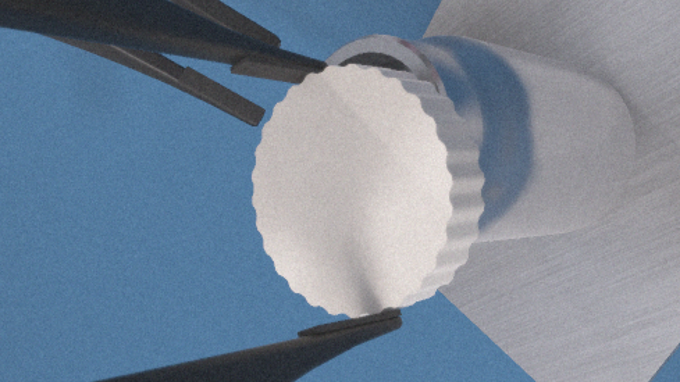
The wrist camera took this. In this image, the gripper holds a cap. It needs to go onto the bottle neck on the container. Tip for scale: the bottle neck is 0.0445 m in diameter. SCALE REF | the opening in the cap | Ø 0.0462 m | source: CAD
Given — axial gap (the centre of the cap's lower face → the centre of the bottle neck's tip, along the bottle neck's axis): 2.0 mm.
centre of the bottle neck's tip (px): x=364, y=135
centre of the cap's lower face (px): x=377, y=189
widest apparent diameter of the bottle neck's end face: 194 px
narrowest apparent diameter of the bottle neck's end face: 148 px
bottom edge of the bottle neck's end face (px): x=361, y=231
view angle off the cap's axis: 36°
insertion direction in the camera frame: [0.68, -0.01, 0.74]
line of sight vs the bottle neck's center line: 40°
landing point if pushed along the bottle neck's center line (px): x=382, y=189
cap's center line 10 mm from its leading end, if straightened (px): x=346, y=189
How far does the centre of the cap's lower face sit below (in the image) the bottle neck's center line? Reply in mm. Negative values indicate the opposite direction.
11.6
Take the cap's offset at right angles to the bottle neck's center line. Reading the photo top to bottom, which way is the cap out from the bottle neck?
Toward the bottom
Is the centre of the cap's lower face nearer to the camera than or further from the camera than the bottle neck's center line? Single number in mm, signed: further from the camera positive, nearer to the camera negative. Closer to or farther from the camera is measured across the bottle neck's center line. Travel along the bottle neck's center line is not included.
-5.6
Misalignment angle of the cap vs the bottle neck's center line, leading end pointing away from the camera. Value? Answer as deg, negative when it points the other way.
4
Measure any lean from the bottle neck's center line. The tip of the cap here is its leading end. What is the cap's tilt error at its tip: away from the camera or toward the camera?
The tip is off by 4° away from the camera.
